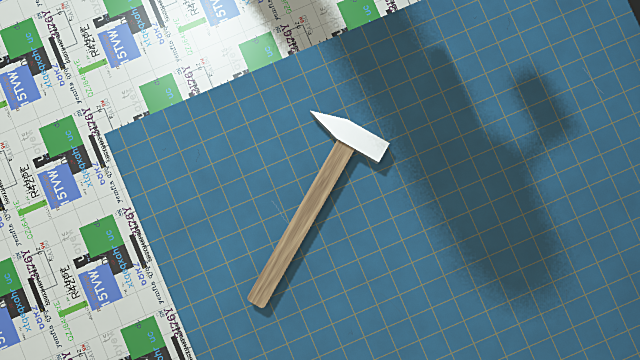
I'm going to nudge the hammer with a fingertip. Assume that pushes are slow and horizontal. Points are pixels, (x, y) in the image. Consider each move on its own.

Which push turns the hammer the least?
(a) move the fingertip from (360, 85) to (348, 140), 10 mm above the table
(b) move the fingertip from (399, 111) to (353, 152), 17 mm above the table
(a)
